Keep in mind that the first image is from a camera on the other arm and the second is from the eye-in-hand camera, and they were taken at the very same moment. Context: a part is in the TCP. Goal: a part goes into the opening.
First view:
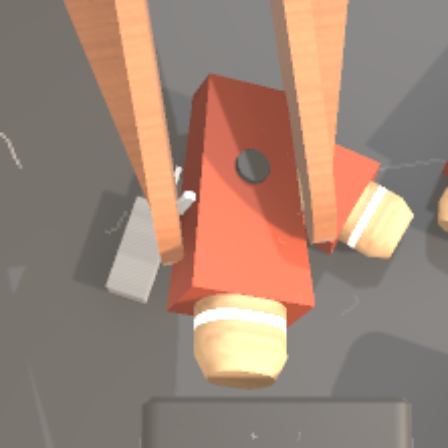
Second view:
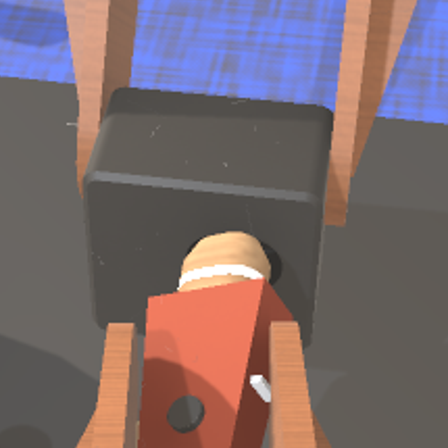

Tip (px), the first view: (240, 380)
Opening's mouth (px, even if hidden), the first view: (239, 409)
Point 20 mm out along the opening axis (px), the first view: (240, 273)
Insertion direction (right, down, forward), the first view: [0.00, 0.99, -0.12]
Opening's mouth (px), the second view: (233, 263)
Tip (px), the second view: (229, 248)
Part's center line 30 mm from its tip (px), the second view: (202, 424)
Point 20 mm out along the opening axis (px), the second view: (215, 358)
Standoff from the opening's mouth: 3 mm
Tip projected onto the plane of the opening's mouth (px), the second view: (232, 233)
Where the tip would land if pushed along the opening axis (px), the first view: (240, 403)

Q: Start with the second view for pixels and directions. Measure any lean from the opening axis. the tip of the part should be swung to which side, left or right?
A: right

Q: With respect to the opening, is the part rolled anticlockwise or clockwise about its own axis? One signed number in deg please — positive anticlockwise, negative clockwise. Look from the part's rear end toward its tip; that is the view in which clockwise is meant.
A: 25

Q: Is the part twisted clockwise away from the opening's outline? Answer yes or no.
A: No

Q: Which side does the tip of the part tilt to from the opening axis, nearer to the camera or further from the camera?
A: Nearer

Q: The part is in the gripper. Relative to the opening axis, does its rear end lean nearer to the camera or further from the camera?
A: Further

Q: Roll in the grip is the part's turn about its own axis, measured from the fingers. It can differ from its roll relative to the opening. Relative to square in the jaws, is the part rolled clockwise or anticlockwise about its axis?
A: Anticlockwise

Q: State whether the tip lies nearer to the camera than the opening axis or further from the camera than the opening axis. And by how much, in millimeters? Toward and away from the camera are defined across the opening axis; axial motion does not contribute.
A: Nearer, 6 mm

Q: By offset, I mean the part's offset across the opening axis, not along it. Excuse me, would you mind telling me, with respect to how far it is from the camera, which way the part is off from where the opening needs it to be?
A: Too near the camera
